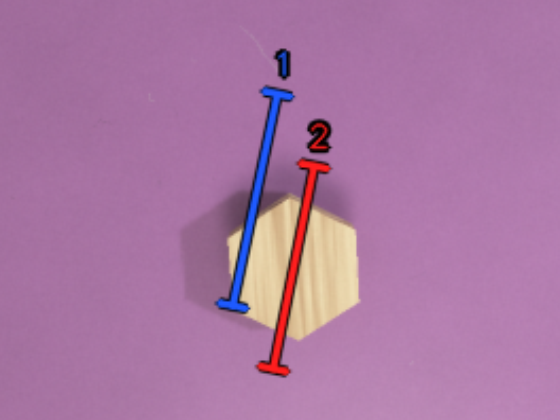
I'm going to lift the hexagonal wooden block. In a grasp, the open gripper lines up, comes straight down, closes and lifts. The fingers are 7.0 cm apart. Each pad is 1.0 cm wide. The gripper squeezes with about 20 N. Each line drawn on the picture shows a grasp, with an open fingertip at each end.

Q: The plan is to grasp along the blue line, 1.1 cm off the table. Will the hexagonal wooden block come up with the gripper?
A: No
